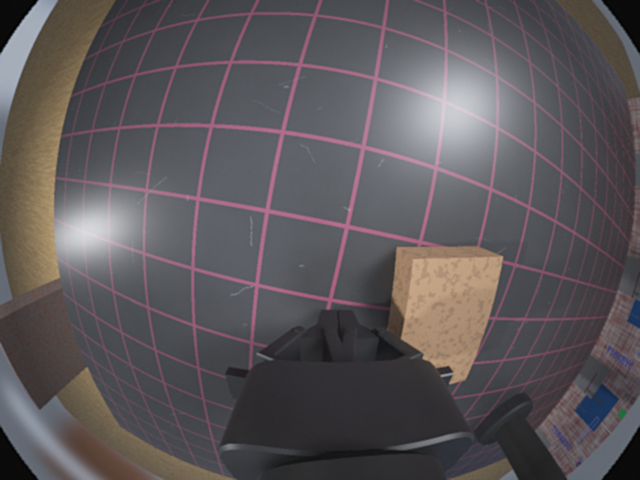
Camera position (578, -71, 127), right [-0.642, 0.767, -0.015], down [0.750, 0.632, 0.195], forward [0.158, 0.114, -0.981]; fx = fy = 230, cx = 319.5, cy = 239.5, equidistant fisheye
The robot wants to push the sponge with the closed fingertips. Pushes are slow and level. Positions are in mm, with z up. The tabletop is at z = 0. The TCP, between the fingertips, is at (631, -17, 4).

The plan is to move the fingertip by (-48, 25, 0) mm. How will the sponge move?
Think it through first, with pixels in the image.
The push goes from (336, 321) to (417, 288).
In the image, it goes mostly right.
The center of mass is at (438, 323). Projected to the push's height, it's at (433, 316).
The push's line passes above the center of mass.
Pushing right, above the center of mass, turns it clockwise.
Answer: It slides, and turns clockwise by about 25° (seen from above).

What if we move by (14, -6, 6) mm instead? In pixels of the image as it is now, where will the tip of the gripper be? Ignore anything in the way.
(314, 335)

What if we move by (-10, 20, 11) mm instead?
(373, 337)

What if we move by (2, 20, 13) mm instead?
(359, 351)

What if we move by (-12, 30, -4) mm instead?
(381, 330)
